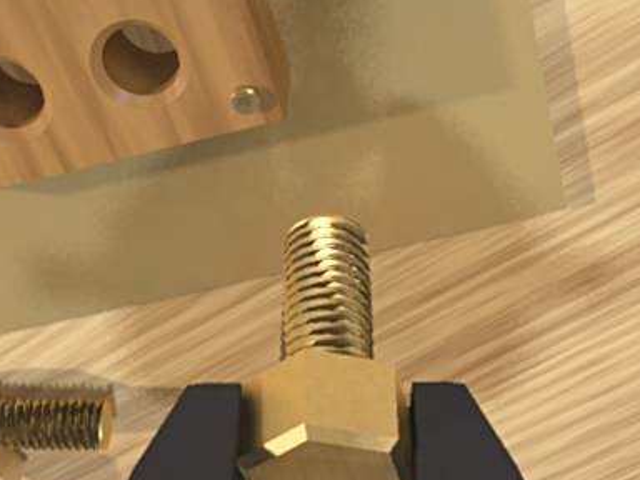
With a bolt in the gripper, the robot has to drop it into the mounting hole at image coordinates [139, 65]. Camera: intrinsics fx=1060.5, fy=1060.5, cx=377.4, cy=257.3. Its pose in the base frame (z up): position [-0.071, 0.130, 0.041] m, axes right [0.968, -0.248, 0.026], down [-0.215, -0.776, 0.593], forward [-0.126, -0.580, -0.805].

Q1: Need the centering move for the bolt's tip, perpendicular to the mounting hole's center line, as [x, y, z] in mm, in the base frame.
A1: [-28.4, 14.7, 0.0]
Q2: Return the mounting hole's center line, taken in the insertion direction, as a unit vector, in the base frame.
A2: [0.00, 0.00, -1.00]
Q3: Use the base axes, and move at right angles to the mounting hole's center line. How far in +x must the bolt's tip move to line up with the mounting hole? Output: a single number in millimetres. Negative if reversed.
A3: -28
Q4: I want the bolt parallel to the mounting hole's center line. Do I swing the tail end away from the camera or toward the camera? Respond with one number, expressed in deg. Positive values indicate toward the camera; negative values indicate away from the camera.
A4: 11
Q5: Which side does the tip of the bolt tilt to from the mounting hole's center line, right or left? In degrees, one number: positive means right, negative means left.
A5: -3
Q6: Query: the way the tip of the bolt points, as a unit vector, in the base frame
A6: [0.04, 0.20, -0.98]
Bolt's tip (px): (327, 241)
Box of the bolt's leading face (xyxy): [285, 212, 368, 269]
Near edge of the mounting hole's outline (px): (143, 30)
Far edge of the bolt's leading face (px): (318, 268)
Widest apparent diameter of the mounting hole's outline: 81 px
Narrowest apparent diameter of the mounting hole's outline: 69 px
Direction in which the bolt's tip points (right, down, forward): [-0.03, -0.74, 0.67]
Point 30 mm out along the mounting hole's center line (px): (106, 160)
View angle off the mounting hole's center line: 28°
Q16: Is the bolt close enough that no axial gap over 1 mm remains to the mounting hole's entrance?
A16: No
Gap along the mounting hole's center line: 41 mm
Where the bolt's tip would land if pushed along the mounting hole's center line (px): (330, 102)
